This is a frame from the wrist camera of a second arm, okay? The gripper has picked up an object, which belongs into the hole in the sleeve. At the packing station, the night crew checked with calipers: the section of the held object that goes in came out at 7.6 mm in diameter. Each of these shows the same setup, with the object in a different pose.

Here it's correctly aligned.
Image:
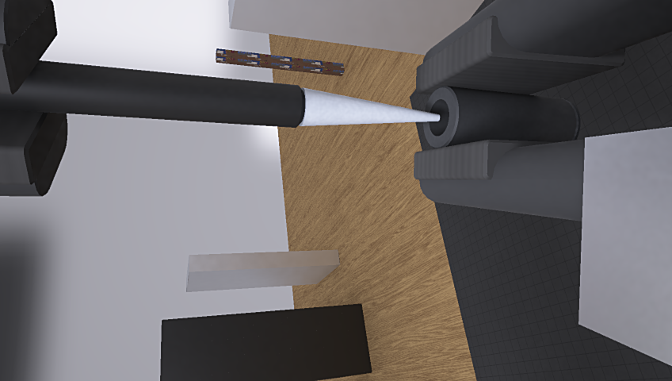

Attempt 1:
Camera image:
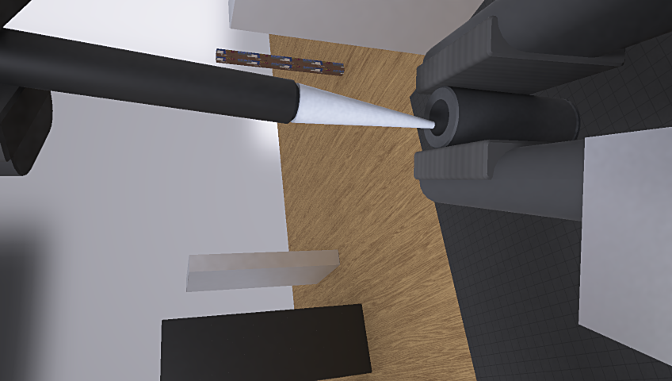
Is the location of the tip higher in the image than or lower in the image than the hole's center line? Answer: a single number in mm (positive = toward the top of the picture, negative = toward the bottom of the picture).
-1.6
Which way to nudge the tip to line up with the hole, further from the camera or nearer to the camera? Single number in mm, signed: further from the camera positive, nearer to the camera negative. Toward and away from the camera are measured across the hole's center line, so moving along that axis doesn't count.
+1.7

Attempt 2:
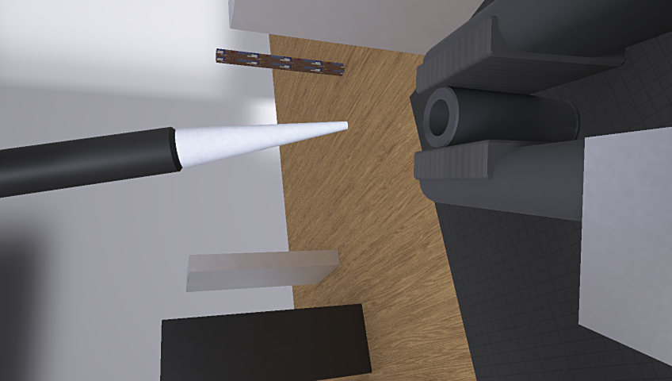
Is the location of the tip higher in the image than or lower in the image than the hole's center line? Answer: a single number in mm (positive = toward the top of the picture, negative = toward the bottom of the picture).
-2.9
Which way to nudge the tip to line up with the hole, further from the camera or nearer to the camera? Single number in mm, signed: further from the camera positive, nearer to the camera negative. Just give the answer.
+5.8

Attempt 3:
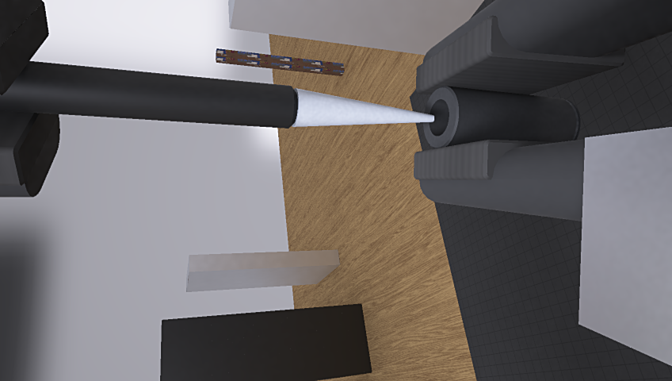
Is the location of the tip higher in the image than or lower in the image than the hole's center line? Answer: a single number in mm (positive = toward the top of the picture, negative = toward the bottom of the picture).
-0.3
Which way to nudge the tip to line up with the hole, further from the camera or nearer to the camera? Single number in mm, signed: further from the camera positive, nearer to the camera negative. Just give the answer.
+0.1

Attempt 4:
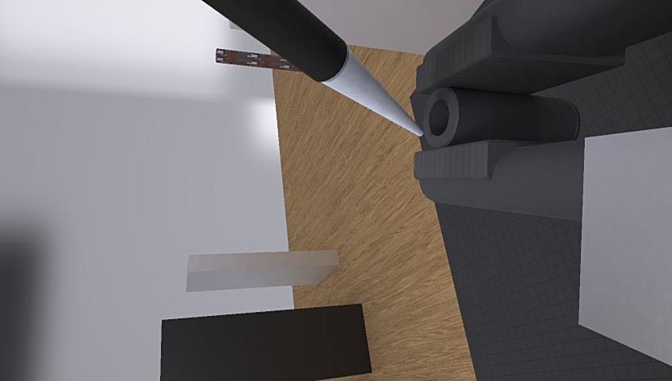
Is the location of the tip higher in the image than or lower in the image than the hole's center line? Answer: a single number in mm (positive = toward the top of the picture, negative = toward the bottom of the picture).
-3.6
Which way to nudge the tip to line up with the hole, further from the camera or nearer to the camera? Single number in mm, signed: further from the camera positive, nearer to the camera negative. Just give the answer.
-1.5

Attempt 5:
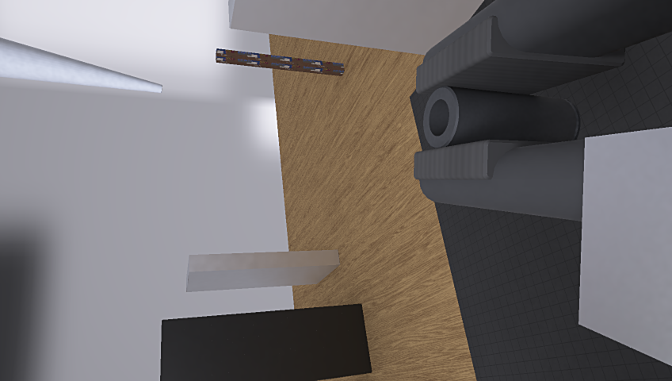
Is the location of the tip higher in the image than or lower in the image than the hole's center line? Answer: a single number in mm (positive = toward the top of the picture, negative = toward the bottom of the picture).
+1.3
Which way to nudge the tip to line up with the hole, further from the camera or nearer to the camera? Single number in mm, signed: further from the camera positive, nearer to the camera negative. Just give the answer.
-3.5

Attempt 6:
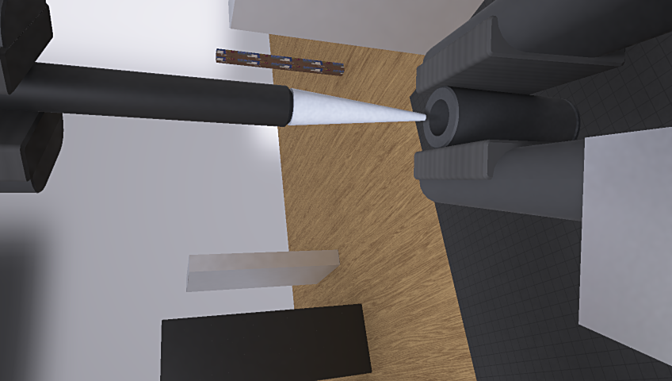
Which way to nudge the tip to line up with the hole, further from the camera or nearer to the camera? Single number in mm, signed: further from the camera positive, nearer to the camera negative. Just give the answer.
-3.5

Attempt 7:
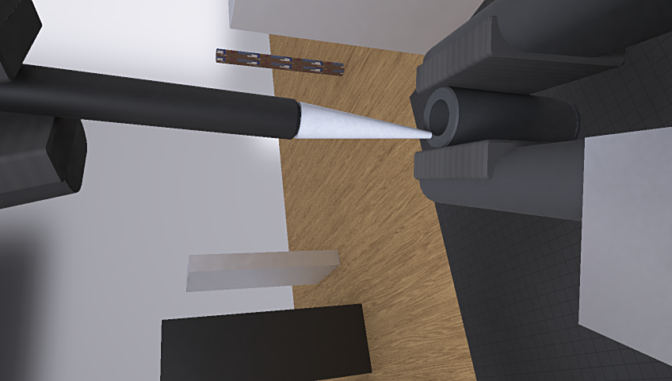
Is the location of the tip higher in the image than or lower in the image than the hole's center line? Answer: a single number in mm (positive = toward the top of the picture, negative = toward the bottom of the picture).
-4.0
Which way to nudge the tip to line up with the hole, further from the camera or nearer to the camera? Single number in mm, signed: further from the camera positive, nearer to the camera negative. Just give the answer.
-2.5
